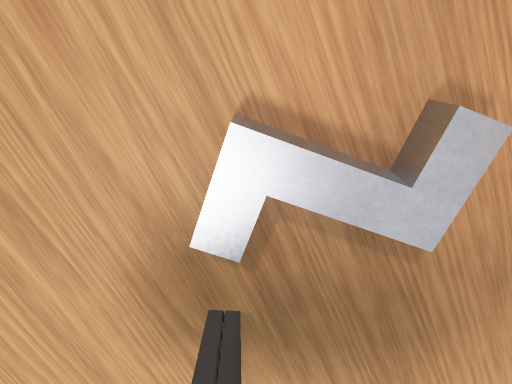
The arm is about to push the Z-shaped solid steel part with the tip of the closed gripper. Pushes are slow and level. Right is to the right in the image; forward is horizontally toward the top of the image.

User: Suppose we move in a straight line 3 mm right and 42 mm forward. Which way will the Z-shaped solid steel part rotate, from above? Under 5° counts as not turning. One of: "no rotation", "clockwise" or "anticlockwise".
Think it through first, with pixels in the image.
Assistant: The push goes from (224, 322) to (229, 218).
In the image, it goes mostly up.
The center of mass is at (332, 181). Projected to the push's height, it's at (335, 186).
The push's line passes left of the center of mass.
Pushing up, left of the center of mass, turns it clockwise.
Answer: clockwise
